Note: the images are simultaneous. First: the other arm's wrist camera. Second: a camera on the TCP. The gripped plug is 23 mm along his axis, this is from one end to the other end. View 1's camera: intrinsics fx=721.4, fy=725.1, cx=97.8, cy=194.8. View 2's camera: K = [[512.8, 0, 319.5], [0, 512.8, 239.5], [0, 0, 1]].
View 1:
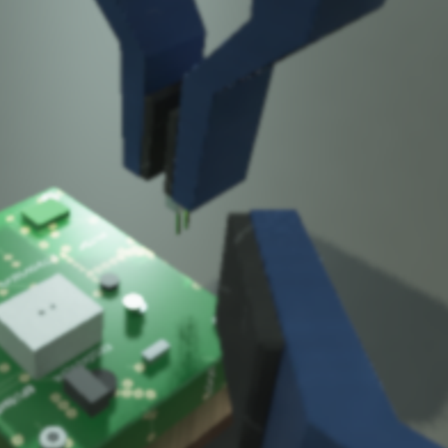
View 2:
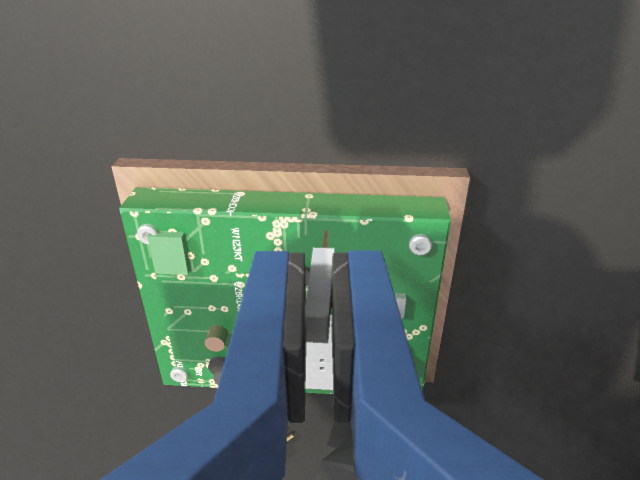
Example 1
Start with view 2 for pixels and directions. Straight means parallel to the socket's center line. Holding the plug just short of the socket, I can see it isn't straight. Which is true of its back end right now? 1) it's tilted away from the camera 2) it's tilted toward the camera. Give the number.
1
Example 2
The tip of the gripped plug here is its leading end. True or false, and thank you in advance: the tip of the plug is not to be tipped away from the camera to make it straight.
False
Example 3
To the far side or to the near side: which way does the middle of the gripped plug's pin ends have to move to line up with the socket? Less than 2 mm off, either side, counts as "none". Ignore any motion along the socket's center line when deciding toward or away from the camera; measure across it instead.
far side
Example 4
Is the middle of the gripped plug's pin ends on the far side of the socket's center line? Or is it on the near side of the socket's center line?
near side
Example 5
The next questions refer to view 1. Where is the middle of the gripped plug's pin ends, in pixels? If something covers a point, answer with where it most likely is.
(182, 230)
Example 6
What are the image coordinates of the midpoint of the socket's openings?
(47, 309)
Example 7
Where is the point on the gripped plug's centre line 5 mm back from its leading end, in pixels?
(182, 212)
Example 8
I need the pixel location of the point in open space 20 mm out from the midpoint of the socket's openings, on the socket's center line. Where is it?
(42, 222)
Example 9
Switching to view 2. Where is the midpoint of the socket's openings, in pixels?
(322, 365)
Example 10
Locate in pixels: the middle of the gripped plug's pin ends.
(326, 237)
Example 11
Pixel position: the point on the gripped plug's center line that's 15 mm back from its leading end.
(320, 294)
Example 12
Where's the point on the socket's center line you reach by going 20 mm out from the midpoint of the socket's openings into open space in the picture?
(315, 444)
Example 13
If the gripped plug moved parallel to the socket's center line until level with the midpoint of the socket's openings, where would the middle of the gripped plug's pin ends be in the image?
(326, 232)
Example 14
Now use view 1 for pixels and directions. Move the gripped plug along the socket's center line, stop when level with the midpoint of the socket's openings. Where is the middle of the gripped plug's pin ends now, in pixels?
(181, 237)
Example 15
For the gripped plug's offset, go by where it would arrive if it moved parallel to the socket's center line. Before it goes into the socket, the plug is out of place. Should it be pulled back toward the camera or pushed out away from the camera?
Pulled back
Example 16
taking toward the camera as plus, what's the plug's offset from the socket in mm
-23 mm
